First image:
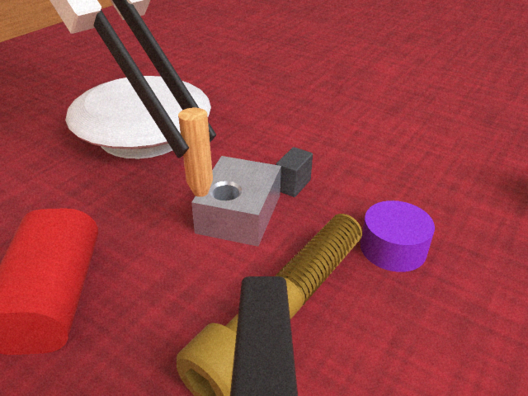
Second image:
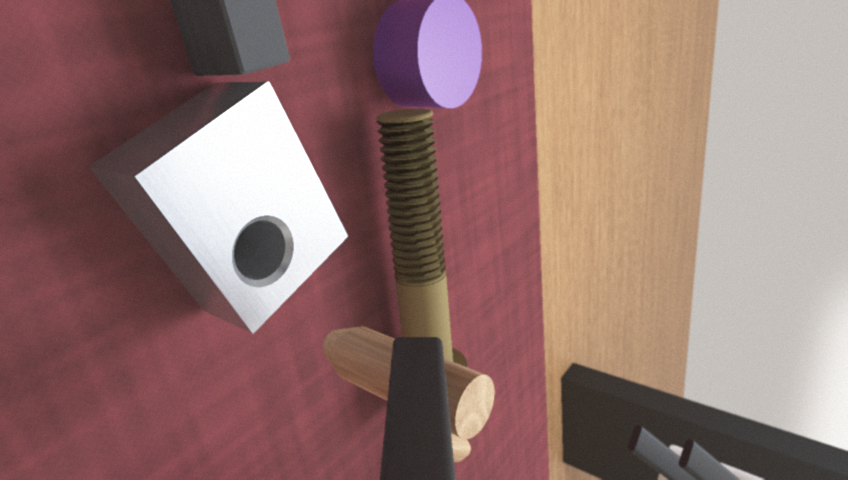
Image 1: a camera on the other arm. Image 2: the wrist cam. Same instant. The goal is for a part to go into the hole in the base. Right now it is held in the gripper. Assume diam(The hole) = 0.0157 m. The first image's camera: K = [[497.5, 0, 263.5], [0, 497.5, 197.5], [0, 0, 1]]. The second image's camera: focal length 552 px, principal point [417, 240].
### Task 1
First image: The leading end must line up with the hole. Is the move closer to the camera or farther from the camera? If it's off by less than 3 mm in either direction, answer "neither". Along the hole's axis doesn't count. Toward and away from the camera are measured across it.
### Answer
Farther
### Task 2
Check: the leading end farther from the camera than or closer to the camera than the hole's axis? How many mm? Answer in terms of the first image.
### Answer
Closer, 21.6 mm
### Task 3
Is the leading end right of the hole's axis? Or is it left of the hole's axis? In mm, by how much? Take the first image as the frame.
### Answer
Left, 13.7 mm
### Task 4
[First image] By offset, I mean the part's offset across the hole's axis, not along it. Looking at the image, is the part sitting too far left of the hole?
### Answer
Yes
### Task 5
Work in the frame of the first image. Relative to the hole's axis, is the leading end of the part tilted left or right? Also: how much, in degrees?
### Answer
Right, 1°
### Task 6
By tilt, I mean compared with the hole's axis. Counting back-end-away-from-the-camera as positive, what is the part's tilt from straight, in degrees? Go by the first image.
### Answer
2 degrees
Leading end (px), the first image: [201, 192]
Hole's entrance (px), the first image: [225, 190]
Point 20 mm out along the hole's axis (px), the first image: [224, 162]
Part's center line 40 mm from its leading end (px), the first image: [193, 124]
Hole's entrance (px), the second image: [264, 251]
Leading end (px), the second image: [334, 343]
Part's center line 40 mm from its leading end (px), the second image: [454, 397]
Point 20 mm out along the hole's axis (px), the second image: [315, 266]
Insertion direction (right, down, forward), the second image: [-0.77, -0.17, 0.61]
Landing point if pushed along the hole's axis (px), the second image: [295, 327]
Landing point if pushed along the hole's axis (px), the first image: [202, 215]
